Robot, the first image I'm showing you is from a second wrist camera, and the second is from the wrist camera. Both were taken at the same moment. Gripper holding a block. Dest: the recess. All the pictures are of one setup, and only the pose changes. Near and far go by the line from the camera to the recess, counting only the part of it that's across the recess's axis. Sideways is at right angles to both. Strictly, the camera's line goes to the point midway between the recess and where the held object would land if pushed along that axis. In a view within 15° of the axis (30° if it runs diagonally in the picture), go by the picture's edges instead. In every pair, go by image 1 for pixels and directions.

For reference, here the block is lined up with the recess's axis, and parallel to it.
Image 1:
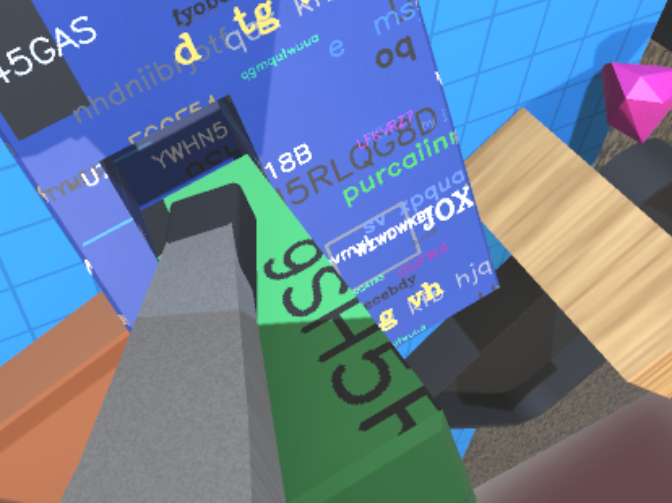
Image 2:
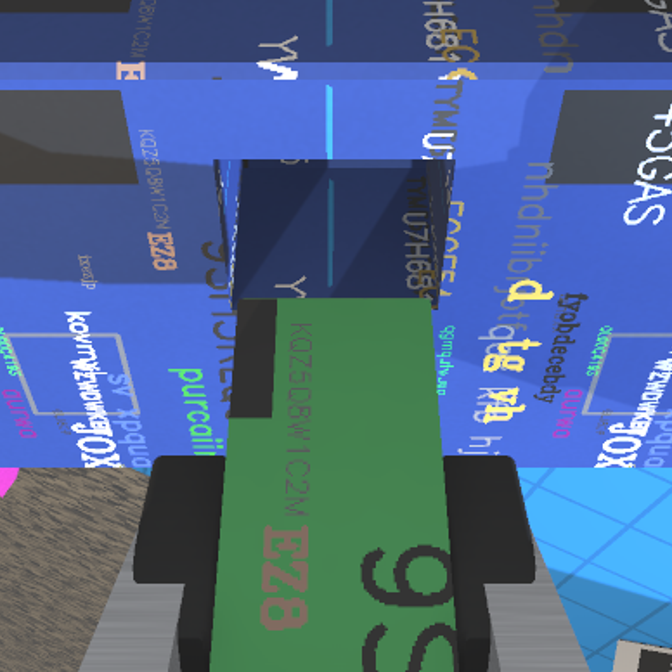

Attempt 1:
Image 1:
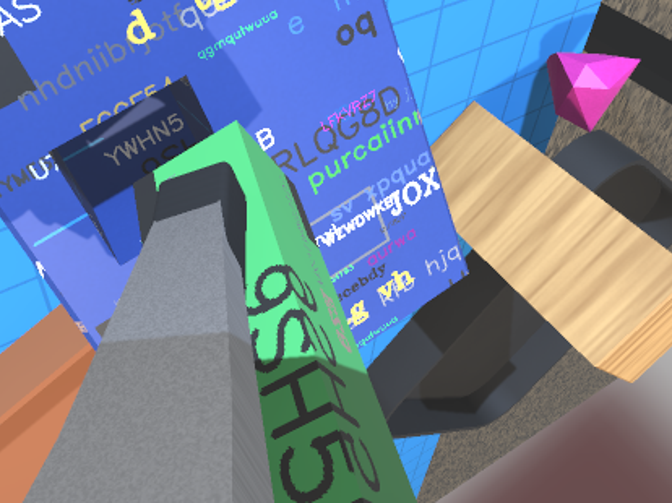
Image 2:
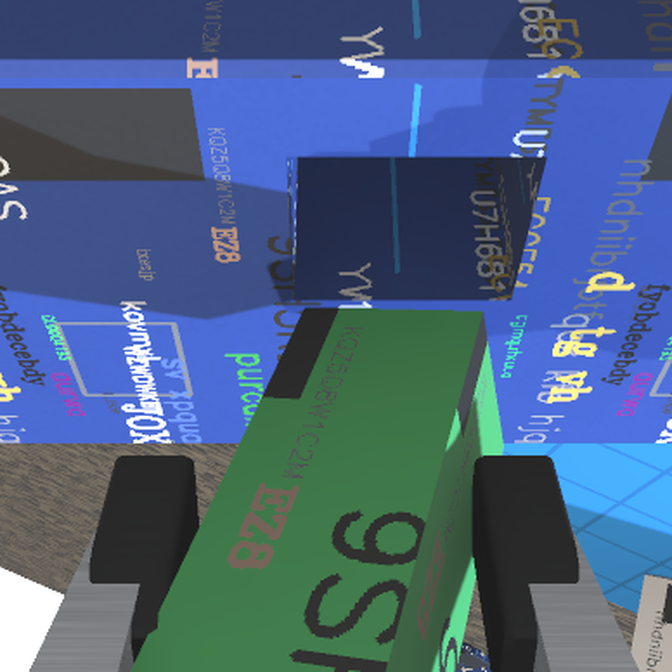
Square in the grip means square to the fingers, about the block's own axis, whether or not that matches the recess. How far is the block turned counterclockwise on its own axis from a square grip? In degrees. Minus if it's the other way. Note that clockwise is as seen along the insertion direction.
12
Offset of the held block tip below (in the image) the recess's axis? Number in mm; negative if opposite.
-2.4
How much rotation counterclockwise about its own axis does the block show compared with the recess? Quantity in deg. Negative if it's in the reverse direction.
14
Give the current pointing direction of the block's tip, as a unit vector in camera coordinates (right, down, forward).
[-0.23, -0.65, 0.72]
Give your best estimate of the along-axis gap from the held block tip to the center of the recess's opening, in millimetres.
10.9

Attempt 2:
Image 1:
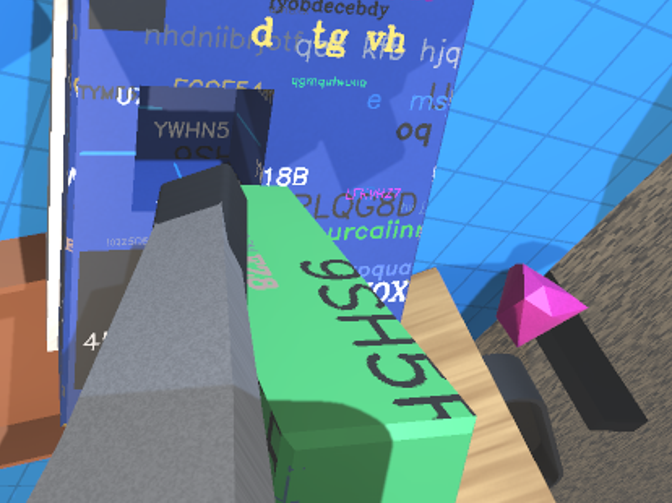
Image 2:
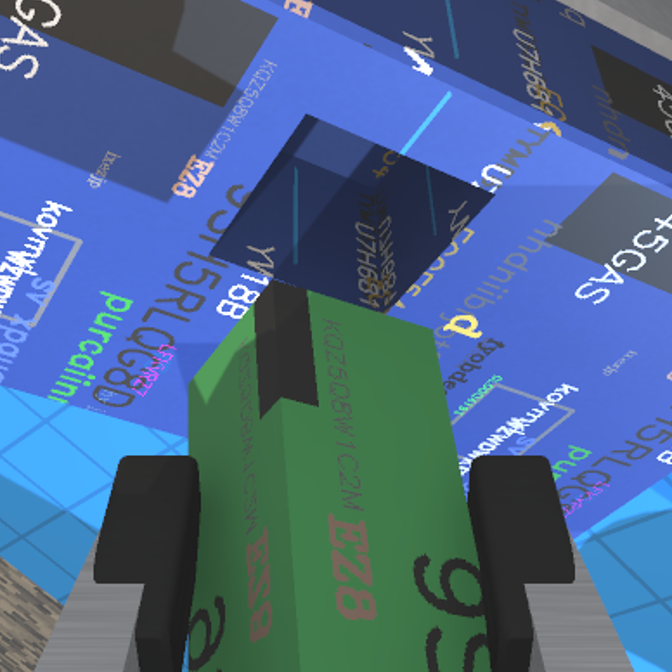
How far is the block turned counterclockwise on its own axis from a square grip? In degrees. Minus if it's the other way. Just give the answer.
-31
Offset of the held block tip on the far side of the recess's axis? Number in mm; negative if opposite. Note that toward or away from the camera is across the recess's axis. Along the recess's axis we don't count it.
4.3
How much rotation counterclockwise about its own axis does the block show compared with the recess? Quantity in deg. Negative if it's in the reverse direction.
-1
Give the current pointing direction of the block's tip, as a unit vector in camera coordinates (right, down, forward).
[-0.26, -0.29, 0.92]
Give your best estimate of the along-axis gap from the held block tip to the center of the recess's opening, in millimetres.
18.6

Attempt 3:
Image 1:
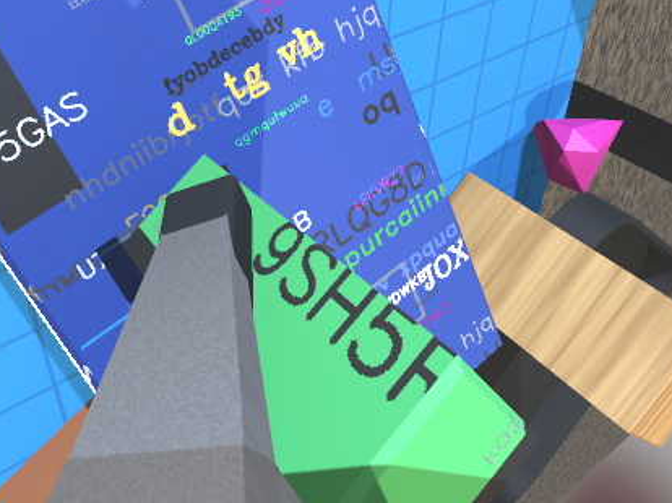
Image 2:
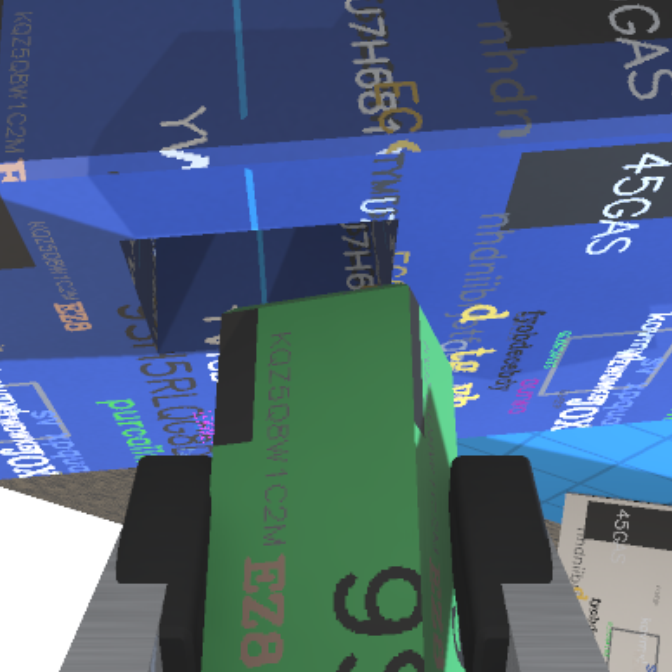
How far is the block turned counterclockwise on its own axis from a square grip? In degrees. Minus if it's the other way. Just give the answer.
18
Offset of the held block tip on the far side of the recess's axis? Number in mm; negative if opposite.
-5.4
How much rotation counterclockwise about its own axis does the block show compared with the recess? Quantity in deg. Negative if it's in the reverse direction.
18
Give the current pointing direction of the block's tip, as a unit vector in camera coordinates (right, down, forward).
[-0.45, -0.28, 0.85]
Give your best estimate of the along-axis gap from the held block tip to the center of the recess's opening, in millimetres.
3.4

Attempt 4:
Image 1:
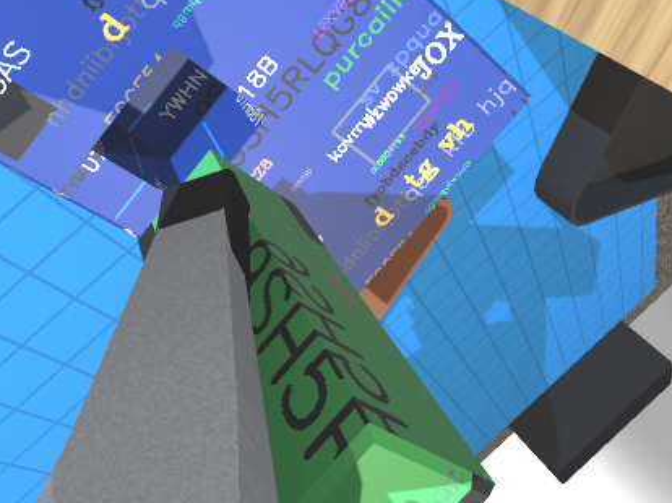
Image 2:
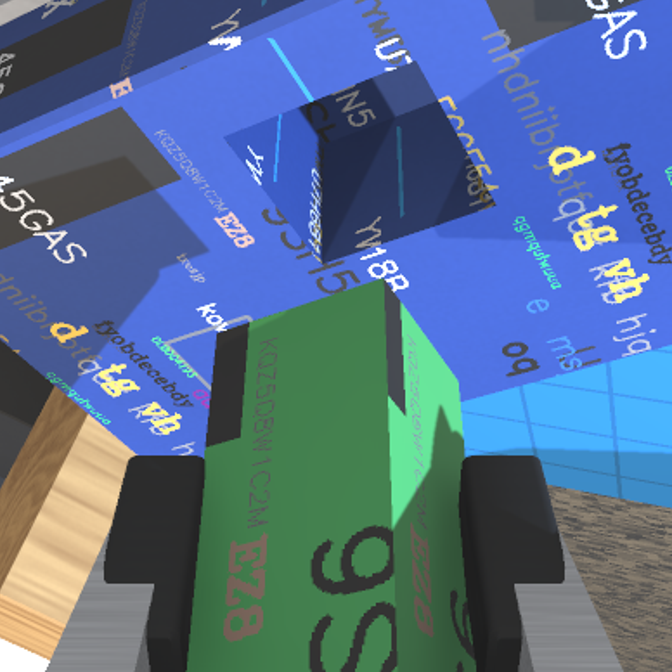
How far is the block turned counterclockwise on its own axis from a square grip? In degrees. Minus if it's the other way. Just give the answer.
27
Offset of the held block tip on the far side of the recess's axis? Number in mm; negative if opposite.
2.2
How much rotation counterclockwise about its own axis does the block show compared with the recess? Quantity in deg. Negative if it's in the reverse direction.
0
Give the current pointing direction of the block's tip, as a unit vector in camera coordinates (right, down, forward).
[-0.29, -0.38, 0.88]
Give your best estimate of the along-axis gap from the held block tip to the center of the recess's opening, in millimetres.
25.1

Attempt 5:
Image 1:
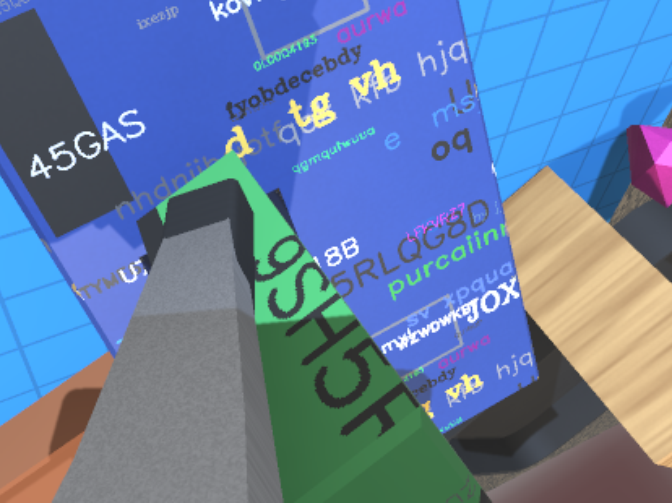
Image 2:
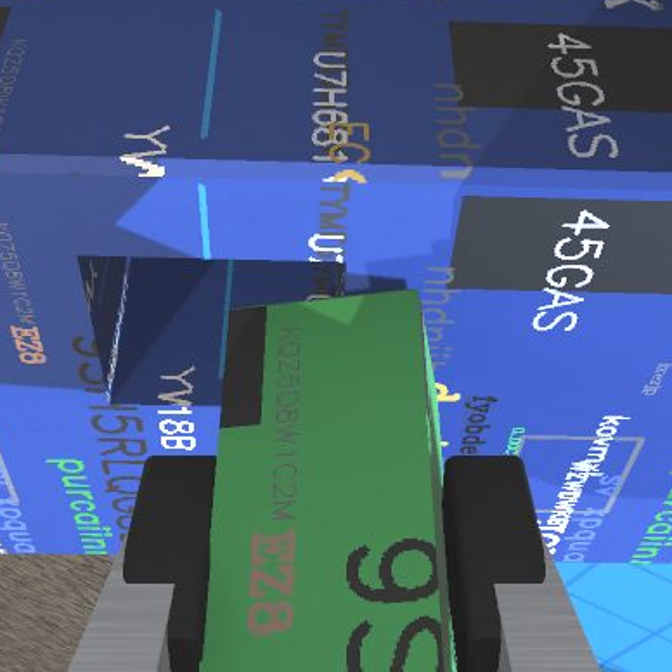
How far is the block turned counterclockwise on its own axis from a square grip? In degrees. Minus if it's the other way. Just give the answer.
10
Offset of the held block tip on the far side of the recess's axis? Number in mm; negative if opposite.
-10.8
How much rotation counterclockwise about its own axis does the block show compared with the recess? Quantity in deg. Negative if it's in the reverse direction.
12
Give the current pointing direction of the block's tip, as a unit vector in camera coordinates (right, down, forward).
[-0.31, -0.36, 0.88]
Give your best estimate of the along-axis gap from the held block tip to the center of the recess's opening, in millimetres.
0.2
